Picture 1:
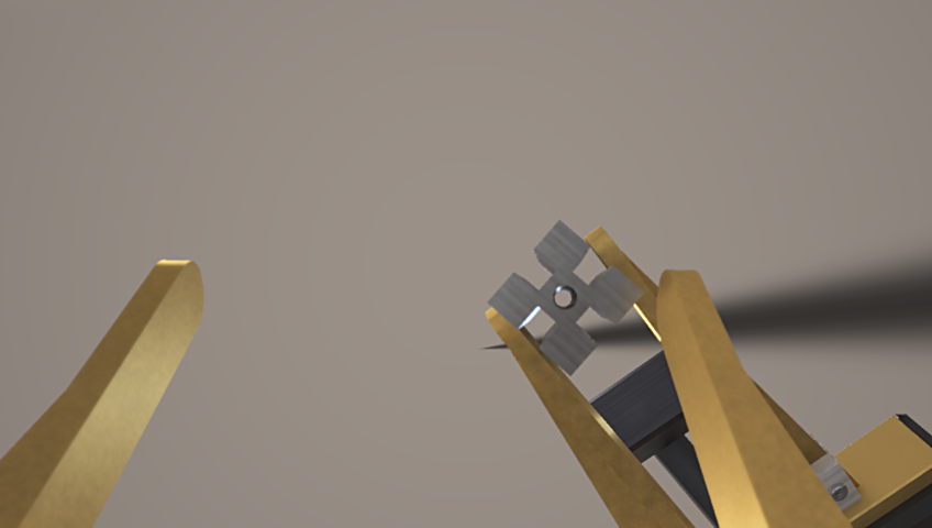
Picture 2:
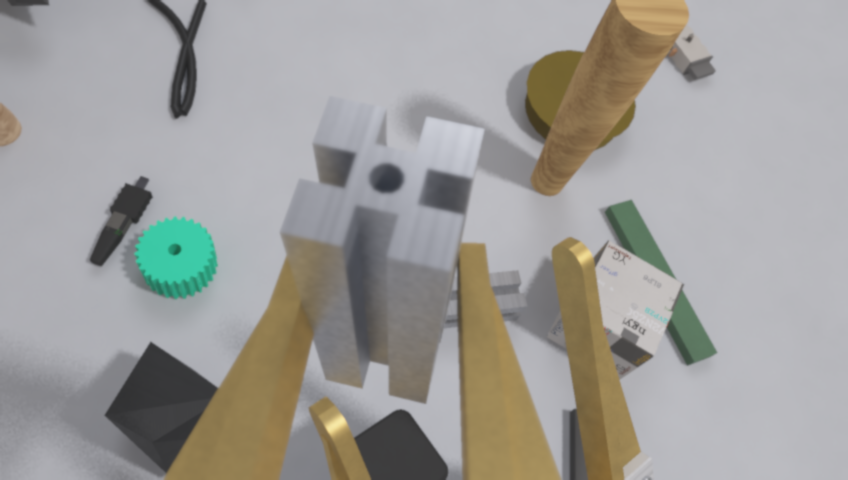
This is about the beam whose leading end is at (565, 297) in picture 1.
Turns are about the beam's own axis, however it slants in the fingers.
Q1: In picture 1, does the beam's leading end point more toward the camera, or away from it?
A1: toward
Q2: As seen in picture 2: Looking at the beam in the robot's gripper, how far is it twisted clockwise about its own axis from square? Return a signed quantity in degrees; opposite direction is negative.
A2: 12
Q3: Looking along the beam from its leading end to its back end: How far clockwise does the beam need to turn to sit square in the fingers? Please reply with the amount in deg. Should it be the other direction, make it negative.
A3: 12
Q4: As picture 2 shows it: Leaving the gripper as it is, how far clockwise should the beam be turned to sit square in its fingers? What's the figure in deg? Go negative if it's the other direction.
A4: -12
